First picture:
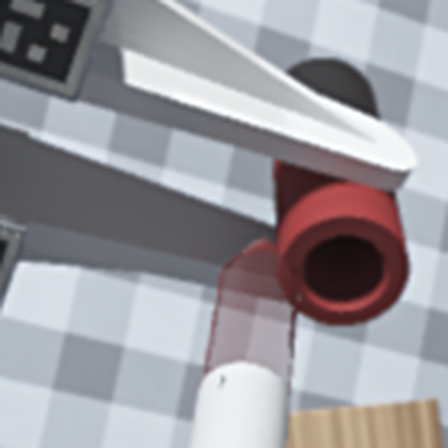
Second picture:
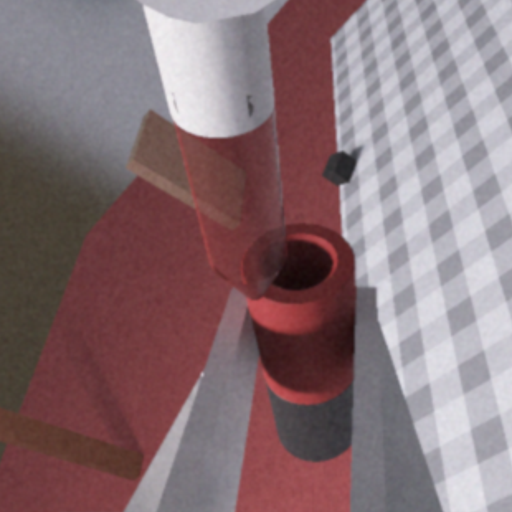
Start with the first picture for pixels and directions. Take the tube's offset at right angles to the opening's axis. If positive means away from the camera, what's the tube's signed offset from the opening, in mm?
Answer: -12 mm
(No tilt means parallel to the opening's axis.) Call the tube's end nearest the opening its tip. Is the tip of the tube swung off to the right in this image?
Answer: Yes.
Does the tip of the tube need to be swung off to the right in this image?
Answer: No.
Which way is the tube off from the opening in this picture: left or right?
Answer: left
